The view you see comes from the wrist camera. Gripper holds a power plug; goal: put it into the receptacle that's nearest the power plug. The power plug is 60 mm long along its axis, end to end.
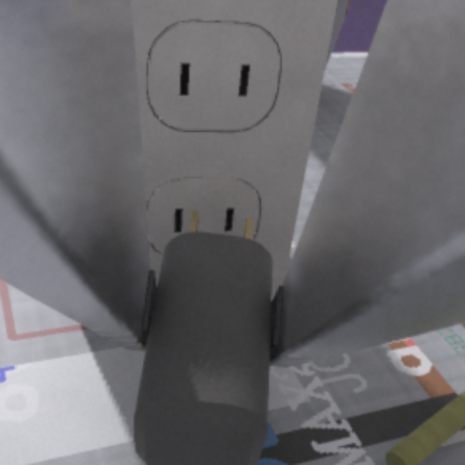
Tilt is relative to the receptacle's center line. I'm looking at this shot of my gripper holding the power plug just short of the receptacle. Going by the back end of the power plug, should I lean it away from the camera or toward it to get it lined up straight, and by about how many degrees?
Toward the camera, 6°
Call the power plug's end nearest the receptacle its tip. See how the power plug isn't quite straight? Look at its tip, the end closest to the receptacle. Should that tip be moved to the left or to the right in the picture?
Left
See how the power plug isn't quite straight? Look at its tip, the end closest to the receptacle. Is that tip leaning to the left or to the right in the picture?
Right
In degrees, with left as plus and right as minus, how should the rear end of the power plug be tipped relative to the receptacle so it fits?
-16°
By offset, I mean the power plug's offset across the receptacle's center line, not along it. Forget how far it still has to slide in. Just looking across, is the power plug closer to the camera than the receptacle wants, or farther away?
closer
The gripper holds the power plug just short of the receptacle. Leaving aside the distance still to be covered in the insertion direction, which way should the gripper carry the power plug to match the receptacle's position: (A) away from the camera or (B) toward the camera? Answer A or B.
A
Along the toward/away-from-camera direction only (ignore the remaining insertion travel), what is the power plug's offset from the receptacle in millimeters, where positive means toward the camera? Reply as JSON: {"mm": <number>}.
{"mm": 2}
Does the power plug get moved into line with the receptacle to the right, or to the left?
left
